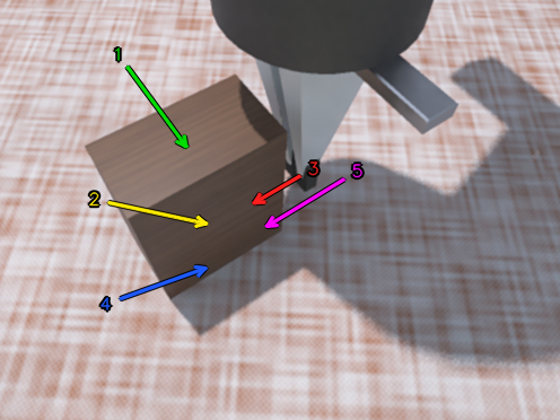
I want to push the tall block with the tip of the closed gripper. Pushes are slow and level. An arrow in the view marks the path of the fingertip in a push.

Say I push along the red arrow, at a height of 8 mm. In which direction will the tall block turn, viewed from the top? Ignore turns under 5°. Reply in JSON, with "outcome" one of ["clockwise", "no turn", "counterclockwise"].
{"outcome": "no turn"}
